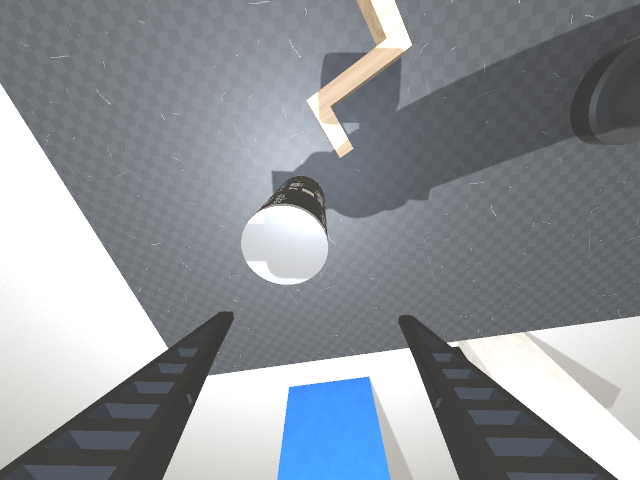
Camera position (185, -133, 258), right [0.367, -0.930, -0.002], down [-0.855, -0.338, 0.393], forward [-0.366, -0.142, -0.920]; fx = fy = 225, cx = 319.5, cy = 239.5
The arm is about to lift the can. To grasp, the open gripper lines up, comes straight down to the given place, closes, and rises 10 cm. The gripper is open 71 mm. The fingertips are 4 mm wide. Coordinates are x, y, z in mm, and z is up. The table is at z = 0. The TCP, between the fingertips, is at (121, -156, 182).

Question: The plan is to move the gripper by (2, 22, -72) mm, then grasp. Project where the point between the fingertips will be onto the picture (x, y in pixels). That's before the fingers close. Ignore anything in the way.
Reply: (290, 234)

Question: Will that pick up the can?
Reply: Yes.

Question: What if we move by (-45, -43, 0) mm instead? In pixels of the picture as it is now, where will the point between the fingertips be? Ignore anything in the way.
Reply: (360, 402)

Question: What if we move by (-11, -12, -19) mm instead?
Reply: (329, 313)

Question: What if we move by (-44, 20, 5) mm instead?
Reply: (243, 380)

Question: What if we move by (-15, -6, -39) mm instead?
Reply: (317, 293)

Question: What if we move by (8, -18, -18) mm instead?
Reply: (356, 291)

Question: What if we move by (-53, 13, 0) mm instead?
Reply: (255, 385)

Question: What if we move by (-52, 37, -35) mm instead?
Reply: (233, 321)

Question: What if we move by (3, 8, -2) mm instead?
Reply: (301, 302)
